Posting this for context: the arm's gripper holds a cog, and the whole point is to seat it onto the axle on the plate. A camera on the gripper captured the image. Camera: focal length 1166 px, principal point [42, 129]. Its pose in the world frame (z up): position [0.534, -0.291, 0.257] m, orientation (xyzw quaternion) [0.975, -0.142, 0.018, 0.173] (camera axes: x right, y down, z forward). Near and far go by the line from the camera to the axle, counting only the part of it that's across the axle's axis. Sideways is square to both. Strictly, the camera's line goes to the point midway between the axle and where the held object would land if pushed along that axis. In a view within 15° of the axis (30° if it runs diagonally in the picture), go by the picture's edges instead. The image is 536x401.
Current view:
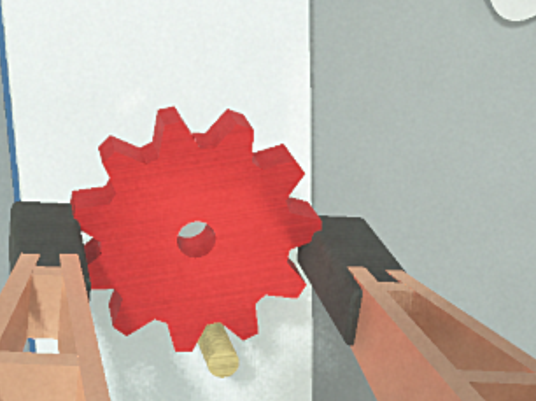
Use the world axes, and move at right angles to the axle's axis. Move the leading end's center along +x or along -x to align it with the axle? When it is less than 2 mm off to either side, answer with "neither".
neither

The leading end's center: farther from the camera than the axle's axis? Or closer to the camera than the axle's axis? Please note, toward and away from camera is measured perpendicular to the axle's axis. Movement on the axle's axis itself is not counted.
Closer

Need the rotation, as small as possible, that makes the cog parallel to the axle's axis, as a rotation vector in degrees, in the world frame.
[2, 2, 0]

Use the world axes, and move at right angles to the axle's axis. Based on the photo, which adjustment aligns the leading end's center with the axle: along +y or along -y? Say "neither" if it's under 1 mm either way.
-y

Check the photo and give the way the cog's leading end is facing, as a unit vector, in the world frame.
[0.04, -0.03, -1.00]

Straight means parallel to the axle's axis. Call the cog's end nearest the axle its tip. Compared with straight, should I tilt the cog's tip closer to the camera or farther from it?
Closer to the camera.

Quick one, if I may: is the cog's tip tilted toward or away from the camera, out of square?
Away

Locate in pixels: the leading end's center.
[188, 219]

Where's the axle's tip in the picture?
[223, 363]

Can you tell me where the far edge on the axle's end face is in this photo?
[229, 376]

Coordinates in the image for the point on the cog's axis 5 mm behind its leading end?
[193, 233]

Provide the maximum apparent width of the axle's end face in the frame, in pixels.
32

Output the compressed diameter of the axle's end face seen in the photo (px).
27

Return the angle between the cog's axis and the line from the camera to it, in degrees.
24

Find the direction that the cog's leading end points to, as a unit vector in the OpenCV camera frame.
[-0.04, -0.31, 0.95]

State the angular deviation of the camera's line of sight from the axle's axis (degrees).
34

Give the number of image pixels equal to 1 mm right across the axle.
6.2

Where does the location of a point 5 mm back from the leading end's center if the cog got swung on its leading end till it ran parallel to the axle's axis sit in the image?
[195, 233]

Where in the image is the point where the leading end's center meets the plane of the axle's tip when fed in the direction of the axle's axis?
[184, 212]
